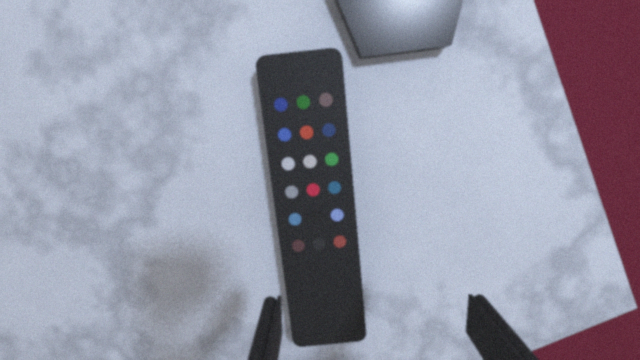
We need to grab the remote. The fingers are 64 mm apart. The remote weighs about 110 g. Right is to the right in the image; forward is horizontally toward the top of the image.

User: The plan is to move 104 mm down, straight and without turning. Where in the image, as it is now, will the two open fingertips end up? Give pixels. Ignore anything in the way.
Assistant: (298, 220) and (400, 219)

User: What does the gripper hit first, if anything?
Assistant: The remote
